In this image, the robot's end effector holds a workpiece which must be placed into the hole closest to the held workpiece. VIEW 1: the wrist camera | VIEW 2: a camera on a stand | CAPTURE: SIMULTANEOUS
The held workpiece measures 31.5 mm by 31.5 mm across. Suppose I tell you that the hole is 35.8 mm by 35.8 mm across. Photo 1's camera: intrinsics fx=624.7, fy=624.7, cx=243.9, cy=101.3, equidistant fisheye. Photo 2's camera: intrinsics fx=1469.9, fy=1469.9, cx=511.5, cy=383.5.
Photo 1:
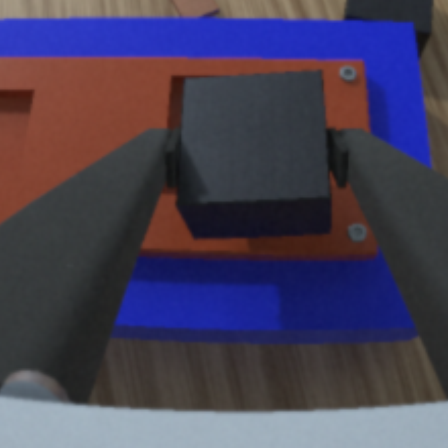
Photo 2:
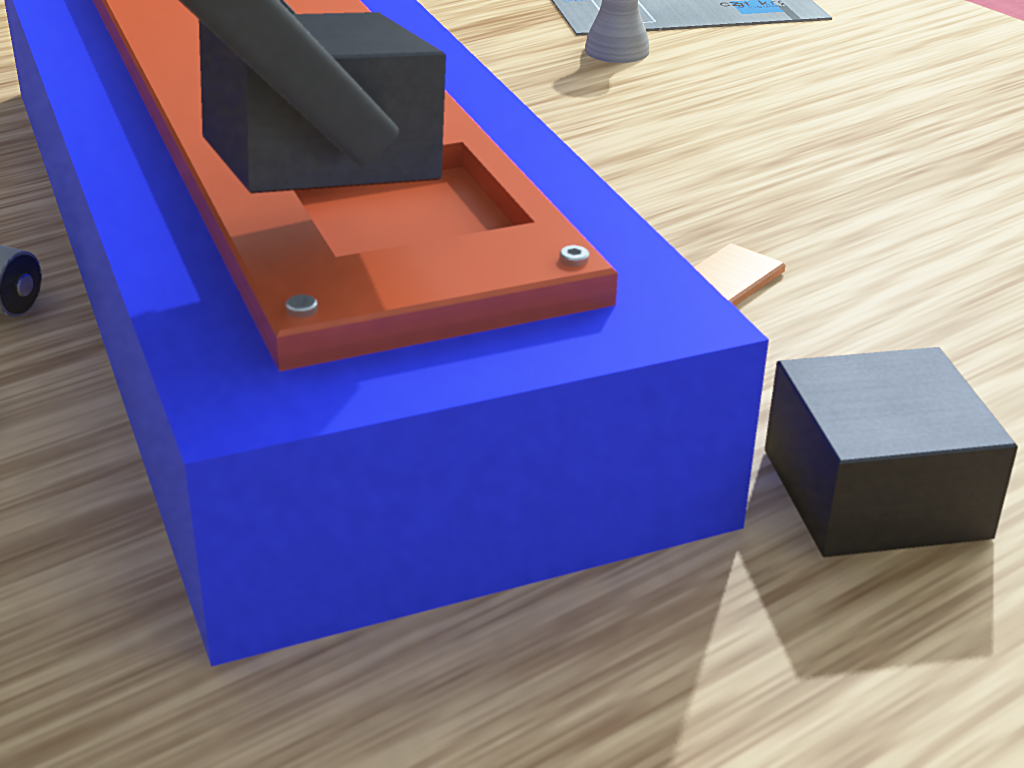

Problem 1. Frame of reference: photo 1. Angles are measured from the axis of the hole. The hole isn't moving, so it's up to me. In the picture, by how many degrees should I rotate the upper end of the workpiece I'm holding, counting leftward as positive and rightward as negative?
-7°
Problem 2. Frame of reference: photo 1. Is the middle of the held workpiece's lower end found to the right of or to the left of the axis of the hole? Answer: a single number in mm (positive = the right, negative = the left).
7.6
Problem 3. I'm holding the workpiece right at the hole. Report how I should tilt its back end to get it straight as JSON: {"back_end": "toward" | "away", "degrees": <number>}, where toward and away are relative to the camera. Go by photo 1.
{"back_end": "toward", "degrees": 5}
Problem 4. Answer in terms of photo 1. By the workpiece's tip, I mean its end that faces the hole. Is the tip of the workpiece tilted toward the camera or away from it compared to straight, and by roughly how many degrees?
Toward the camera, 5°
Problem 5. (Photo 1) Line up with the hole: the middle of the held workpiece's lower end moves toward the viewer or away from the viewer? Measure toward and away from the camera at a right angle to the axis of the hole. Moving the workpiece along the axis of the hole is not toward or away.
Away
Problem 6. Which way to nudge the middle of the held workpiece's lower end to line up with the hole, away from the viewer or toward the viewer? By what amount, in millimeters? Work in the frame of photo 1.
Away, 17.3 mm
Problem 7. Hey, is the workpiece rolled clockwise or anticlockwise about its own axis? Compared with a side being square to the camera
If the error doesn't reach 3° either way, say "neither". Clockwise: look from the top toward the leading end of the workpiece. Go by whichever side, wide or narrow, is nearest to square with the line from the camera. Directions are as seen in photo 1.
Clockwise
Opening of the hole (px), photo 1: (232, 133)
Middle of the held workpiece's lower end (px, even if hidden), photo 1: (261, 176)
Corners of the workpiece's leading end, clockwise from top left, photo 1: (201, 125), (322, 118), (329, 233), (196, 238)
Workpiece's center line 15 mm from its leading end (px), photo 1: (255, 146)
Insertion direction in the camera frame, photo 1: [0.00, 0.46, 0.89]
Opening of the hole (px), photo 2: (403, 195)
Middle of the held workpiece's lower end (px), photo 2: (318, 159)
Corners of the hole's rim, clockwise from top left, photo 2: (280, 169), (462, 141), (535, 222), (335, 257)
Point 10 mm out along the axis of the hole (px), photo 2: (402, 143)
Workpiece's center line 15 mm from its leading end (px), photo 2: (318, 69)
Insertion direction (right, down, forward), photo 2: [-0.02, 0.83, 0.55]
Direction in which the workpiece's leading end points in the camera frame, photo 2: [-0.06, 0.91, 0.42]
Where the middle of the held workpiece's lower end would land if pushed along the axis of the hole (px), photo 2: (322, 229)
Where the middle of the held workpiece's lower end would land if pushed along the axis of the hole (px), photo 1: (260, 194)
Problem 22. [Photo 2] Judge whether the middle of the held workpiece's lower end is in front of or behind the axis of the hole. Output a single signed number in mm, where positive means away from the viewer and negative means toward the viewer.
-12.3
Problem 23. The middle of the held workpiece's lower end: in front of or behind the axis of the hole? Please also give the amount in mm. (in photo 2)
In front, 12.3 mm
